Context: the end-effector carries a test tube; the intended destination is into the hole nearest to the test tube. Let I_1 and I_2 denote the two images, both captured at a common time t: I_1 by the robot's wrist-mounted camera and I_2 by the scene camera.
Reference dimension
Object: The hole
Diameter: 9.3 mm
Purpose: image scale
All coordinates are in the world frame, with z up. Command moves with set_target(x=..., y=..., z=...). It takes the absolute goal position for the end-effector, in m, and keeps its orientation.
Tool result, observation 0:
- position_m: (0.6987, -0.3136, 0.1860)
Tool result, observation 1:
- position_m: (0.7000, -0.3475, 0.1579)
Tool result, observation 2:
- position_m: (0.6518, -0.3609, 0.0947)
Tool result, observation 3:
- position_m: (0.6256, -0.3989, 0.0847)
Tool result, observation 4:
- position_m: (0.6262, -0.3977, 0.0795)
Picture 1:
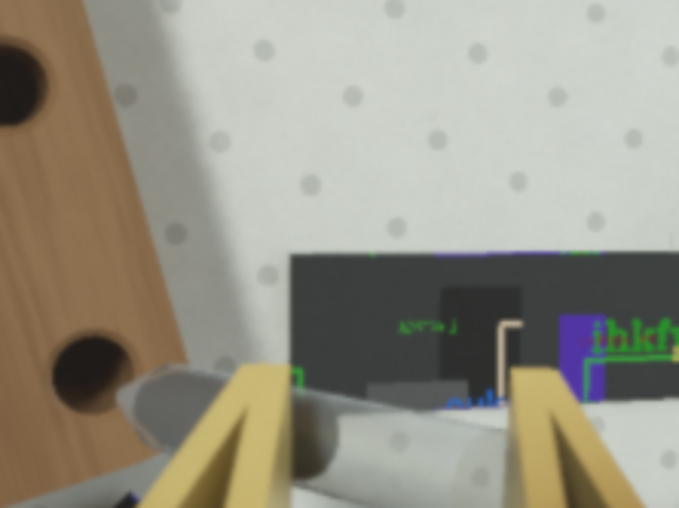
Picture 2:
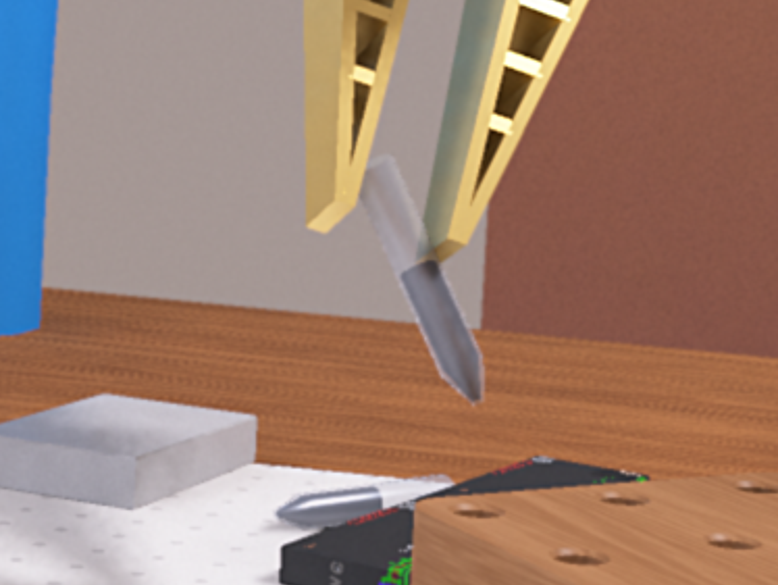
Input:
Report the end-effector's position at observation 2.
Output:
(0.6518, -0.3609, 0.0947)
